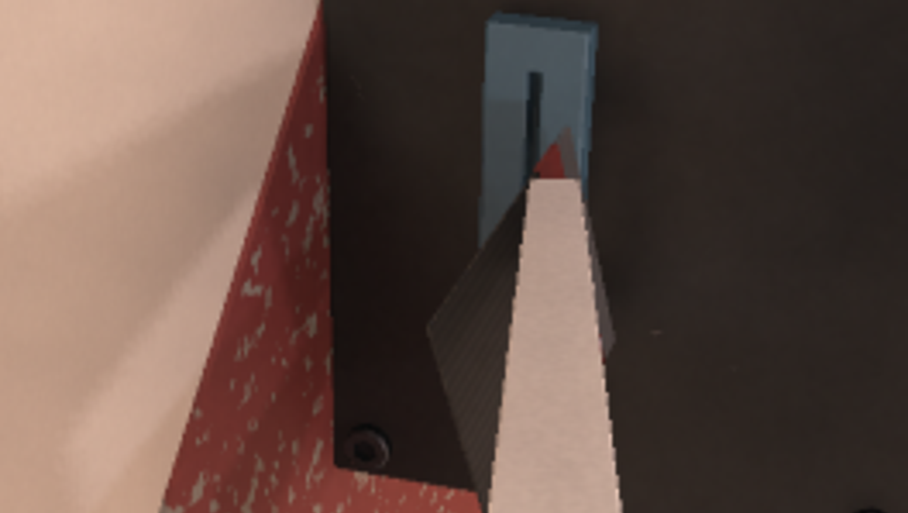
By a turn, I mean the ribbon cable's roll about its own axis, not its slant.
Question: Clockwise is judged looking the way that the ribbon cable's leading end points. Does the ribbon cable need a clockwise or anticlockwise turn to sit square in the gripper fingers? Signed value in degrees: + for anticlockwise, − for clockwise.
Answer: -12
